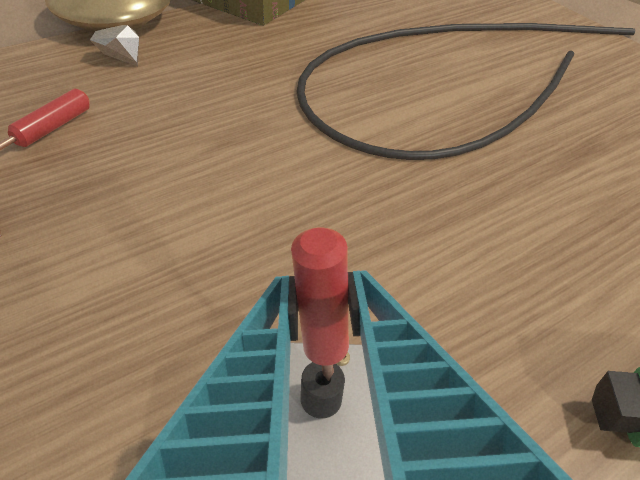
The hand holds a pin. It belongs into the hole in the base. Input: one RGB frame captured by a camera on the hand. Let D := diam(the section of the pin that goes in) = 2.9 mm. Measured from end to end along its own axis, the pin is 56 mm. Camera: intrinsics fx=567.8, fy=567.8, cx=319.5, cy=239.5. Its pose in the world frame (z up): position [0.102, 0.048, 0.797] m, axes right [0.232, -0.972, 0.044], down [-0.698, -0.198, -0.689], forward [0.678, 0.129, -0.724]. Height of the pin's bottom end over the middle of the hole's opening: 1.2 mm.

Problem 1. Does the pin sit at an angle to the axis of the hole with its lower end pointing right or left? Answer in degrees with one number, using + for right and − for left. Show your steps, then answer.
Lower end at (328, 380)
50 mm back along its center line: (320, 260)
If it were straight, that would be at (341, 257)
The difference has a component of 21.3 px left
At about 4.82 px/mm, that's 21.3 / 4.82 = 4.4 mm
Its top leans asin(4.4 / 50) = 5° that way, so its lower end points right
So: 5
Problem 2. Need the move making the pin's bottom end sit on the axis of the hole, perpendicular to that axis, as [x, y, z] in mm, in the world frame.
[0.9, 1.6, 0.0]
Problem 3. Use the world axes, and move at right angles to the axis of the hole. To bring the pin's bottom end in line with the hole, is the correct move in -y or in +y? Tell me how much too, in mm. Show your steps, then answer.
Move right ≈ -1.5 mm, along [0.14, -0.99, 0.00]
Move away from the camera ≈ 1.2 mm, along [0.99, 0.14, 0.00]
y: -1.5 × -0.99 + 1.2 × 0.14 = 1.7 mm
So: +y, 1.7 mm
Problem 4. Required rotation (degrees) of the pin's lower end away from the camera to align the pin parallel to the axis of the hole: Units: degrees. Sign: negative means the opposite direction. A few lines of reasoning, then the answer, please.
If it were straight, the pin would be seen about 30° from end-on
It's seen about 29° from end-on
Its top leans 30 - 29 = 1° towards the camera, so its lower end points away from the camera
So: -1
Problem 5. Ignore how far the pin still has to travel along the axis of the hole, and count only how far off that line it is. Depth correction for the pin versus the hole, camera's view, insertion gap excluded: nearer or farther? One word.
farther
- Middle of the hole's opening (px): (323, 378)
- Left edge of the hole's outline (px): (314, 377)
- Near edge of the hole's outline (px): (322, 385)
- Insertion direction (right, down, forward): [-0.04, 0.69, 0.72]
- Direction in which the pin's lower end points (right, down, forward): [0.05, 0.68, 0.73]
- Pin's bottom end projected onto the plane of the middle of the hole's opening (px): (328, 382)
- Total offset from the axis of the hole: 1.9 mm
